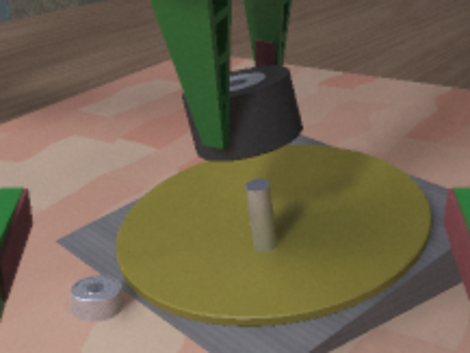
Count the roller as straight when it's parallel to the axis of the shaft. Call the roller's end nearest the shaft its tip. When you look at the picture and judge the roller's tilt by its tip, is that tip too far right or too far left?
The tip is too far right.

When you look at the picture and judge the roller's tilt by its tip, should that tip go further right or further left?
The tip should go further left.

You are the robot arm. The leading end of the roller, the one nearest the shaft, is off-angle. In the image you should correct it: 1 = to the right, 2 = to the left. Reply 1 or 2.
2

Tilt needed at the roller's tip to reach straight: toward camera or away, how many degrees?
Away, 9.1°

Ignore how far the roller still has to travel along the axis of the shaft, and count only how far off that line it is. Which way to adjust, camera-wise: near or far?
Near.

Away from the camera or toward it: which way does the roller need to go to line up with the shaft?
toward
